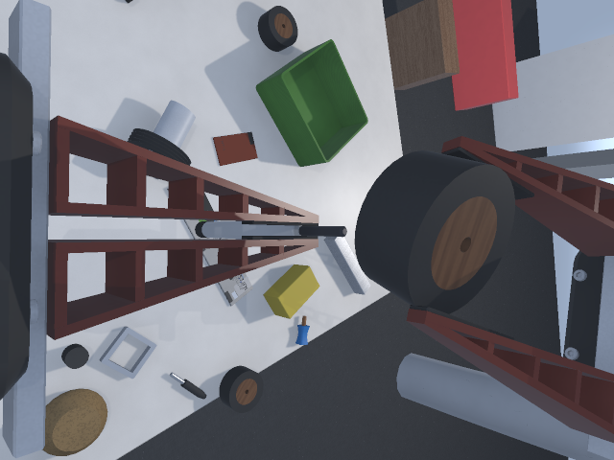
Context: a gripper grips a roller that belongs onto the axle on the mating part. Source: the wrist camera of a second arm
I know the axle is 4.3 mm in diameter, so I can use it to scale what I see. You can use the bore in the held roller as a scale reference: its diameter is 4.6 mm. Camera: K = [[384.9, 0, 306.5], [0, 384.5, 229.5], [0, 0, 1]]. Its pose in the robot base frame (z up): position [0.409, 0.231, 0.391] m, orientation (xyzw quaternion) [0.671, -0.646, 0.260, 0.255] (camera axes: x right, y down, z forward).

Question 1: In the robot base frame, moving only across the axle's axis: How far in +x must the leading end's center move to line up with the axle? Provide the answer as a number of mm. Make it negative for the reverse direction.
-3.7
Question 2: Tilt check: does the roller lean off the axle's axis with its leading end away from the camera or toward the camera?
Away
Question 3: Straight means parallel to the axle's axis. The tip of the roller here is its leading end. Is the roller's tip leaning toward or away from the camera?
It's leaning away from the camera.
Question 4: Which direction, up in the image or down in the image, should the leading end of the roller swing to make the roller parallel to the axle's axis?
Down
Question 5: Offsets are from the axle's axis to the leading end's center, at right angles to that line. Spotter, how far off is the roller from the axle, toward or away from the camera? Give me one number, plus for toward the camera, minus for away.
+5.3 mm
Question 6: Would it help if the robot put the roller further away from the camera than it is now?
Yes
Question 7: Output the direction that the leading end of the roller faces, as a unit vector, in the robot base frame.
[0.33, -0.11, -0.94]
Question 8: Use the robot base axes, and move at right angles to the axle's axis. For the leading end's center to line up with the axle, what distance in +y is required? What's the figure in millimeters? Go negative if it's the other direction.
-5.4
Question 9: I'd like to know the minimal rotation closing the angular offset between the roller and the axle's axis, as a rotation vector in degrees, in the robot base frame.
[6, 19, 0]
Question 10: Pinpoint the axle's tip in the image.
[345, 231]
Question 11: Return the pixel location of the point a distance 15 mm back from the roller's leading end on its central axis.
[446, 236]
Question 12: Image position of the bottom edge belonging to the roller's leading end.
[390, 283]
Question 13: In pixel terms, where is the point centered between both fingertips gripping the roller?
[434, 225]
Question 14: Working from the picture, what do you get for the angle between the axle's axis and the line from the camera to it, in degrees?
47.8
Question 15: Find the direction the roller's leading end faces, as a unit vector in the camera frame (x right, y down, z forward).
[-0.54, -0.33, 0.77]
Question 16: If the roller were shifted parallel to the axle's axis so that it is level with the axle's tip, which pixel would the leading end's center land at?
[335, 221]
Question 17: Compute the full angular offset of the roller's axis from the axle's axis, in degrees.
20.3
